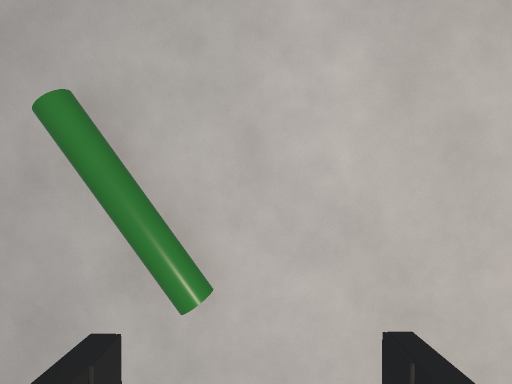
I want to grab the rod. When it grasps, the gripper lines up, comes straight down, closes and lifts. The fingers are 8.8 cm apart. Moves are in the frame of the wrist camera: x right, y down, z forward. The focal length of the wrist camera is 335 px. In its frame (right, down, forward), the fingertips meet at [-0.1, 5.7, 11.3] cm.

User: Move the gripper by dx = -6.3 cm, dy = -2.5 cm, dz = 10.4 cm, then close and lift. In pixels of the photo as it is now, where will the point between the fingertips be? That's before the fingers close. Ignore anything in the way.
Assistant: [156, 241]

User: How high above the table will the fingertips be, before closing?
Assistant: 0.6 cm

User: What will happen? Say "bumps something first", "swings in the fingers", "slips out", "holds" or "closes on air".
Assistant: holds

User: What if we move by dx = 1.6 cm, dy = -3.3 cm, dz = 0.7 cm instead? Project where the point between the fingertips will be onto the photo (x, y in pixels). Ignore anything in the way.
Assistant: [296, 258]

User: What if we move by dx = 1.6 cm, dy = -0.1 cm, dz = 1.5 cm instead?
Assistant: [295, 337]
